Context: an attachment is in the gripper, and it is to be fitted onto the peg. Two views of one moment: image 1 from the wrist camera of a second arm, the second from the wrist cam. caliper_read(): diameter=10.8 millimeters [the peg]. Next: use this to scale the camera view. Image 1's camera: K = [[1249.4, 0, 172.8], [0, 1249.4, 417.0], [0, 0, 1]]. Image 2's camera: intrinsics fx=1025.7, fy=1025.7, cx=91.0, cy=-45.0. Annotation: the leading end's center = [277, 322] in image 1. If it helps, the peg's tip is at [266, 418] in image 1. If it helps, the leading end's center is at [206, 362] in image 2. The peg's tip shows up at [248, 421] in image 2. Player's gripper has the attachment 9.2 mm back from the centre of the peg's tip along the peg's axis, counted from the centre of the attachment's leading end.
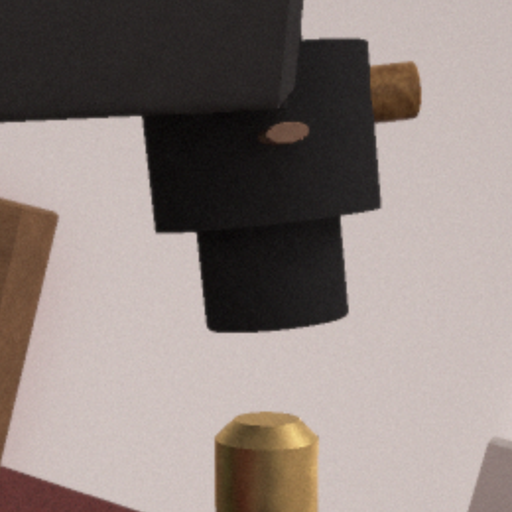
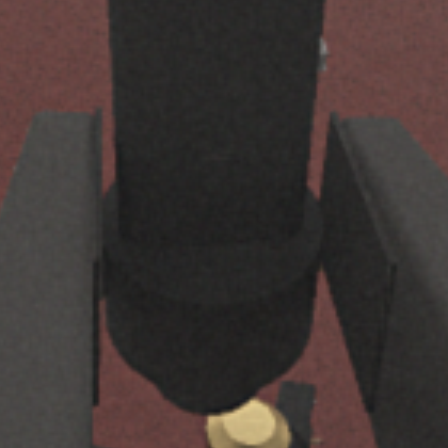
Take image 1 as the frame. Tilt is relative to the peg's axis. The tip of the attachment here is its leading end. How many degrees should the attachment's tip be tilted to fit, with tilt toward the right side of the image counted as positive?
-6°
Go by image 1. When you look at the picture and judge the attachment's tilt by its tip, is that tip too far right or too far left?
The tip is too far right.
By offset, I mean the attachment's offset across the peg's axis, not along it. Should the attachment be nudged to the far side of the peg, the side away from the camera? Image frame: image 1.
No
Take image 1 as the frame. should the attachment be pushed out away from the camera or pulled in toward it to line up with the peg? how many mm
pulled in toward the camera, 5.9 mm
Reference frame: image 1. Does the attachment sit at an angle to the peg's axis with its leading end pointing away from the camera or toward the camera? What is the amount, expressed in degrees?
1 deg toward
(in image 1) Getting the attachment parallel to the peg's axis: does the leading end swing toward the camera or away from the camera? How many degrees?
1 deg away
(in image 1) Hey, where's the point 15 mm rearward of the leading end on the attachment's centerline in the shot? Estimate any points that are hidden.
[263, 179]
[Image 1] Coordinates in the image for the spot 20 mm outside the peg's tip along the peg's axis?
[267, 223]
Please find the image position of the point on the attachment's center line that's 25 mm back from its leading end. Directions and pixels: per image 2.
[209, 230]
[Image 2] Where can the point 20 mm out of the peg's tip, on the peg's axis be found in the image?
[258, 312]
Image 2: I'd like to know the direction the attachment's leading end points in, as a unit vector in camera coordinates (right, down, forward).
[0.05, 0.83, 0.56]
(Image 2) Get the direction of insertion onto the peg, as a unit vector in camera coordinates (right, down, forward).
[0.02, 0.88, 0.48]
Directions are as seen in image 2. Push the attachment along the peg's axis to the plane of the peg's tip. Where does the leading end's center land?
[203, 410]
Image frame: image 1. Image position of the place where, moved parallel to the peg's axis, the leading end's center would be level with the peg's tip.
[277, 407]
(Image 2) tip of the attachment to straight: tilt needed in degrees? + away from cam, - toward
-6°
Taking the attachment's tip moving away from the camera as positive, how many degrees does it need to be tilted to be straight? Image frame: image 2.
-6°
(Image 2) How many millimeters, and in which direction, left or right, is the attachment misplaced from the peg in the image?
5.9 mm, left
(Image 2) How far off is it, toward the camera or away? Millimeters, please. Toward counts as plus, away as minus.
-0.7 mm
